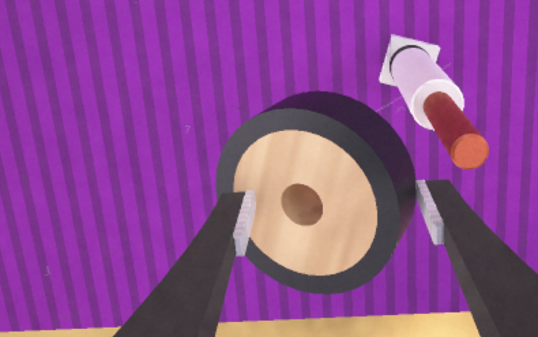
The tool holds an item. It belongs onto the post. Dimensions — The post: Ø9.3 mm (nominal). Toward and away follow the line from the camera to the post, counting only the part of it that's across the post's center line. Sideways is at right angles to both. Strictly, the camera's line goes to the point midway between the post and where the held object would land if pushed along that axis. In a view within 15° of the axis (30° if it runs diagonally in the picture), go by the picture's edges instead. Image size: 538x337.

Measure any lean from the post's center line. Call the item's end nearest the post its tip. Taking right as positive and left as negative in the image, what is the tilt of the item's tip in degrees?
21°
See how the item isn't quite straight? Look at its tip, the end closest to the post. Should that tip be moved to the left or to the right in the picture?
Left
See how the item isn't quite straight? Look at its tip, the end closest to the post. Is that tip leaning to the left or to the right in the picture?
Right
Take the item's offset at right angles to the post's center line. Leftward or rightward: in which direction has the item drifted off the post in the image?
Leftward
